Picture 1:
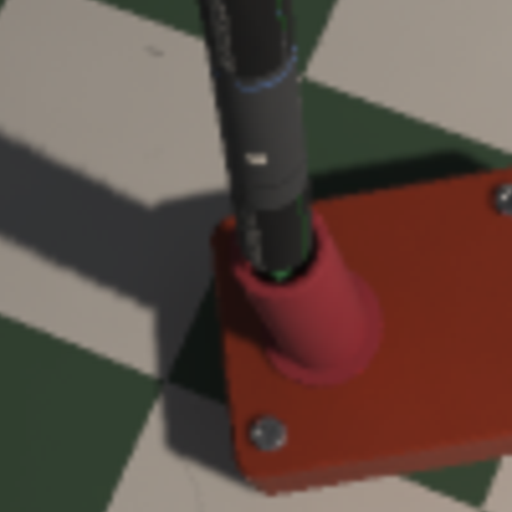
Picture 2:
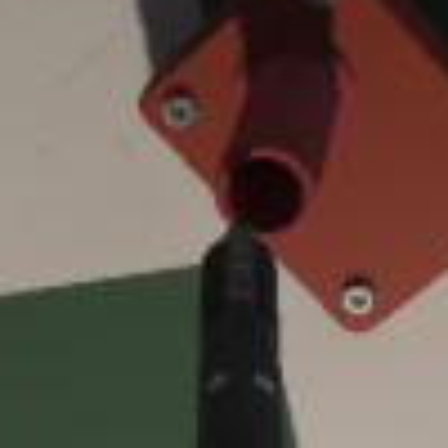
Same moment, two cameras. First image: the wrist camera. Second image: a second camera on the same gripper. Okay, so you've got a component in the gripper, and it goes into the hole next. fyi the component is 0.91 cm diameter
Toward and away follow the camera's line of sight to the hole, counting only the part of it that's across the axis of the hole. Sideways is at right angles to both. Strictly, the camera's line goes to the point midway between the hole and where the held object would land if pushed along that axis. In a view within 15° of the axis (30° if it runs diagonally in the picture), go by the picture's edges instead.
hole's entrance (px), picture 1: [277, 246]
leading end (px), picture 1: [281, 277]
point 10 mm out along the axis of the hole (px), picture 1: [265, 223]
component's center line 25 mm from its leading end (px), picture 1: [271, 203]
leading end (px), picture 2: [238, 219]
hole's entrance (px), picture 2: [264, 194]
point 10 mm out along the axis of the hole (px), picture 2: [255, 223]
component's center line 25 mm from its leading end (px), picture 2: [239, 308]
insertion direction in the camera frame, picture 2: [0.14, -0.42, 0.89]
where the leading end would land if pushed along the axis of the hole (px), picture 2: [239, 215]
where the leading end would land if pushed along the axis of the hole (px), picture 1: [282, 280]

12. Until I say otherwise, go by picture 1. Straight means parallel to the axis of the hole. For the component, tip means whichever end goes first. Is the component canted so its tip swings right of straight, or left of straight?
Left

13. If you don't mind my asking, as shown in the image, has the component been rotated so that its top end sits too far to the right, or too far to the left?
Its top end sits 8° too far to the right.

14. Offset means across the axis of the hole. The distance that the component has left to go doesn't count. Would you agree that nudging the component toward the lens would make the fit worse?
Yes

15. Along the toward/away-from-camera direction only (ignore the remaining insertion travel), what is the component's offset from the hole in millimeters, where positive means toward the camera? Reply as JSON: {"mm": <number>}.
{"mm": 4.1}

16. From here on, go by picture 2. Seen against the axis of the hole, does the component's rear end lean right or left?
right

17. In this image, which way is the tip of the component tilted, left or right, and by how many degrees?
Left, 8 degrees
